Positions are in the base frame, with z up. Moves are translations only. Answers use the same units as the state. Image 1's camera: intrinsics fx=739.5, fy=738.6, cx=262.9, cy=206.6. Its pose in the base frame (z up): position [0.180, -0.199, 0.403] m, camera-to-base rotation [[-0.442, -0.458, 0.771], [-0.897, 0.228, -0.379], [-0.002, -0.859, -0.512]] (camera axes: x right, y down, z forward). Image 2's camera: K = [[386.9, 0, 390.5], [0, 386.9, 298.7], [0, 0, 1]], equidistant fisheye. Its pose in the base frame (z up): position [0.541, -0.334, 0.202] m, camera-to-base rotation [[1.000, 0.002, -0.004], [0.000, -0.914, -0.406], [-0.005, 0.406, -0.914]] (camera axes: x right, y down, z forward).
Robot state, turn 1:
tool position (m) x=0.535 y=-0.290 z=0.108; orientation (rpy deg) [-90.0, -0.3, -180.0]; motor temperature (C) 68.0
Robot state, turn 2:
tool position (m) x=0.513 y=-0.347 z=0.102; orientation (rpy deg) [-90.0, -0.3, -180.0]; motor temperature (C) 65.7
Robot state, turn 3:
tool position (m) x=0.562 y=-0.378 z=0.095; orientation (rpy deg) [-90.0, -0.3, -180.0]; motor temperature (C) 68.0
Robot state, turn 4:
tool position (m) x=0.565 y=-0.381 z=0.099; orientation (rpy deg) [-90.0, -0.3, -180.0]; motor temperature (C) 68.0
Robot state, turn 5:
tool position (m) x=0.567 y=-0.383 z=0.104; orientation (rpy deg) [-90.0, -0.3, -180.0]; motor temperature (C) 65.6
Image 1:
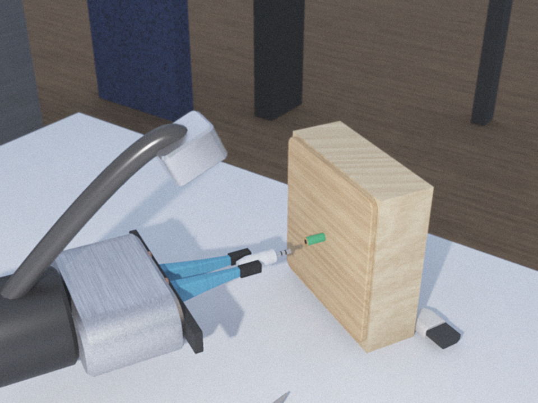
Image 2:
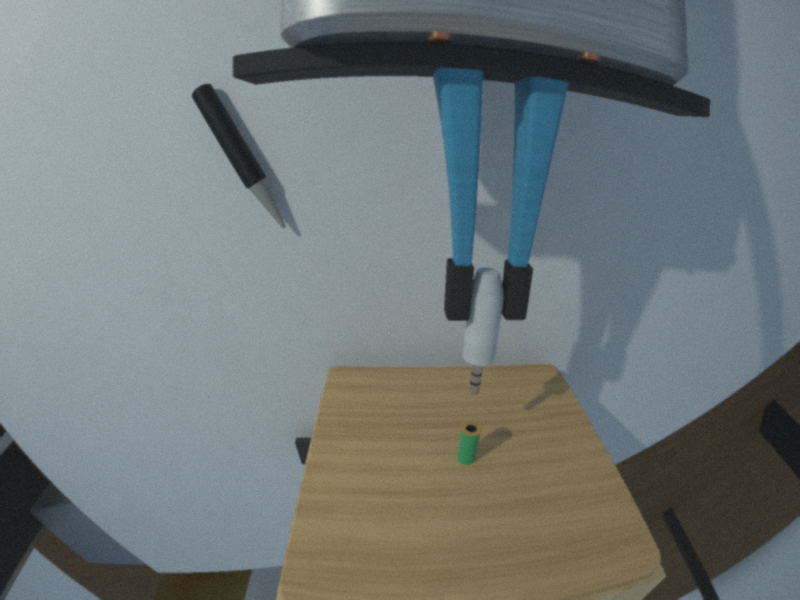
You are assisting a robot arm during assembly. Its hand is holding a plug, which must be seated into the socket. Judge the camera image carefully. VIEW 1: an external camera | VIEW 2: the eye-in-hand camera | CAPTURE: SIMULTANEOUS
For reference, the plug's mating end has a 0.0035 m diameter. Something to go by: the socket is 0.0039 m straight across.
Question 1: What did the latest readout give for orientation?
[-90.0, -0.3, -180.0]
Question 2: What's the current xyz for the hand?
x=0.567 y=-0.383 z=0.104
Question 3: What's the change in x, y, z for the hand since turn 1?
x=0.032 y=-0.093 z=-0.004
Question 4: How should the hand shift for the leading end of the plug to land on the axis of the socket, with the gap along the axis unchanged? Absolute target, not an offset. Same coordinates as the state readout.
x=0.567 y=-0.383 z=0.108
